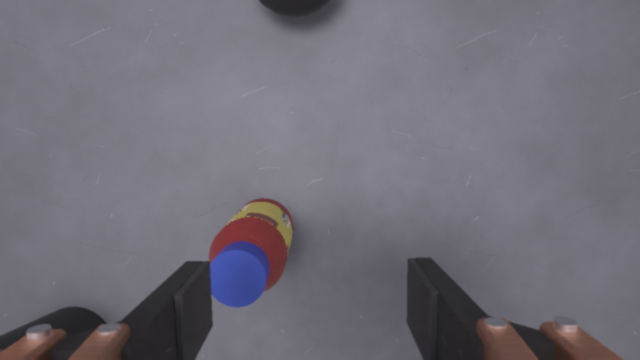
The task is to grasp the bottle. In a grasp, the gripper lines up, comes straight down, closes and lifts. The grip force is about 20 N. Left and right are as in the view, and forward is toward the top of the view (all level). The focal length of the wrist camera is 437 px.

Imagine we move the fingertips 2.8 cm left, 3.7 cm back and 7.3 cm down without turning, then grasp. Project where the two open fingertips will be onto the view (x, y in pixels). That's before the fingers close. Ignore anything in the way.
[194, 308] and [324, 306]

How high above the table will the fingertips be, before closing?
8.3 cm

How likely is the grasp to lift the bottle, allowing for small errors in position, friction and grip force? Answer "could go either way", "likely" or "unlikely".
unlikely
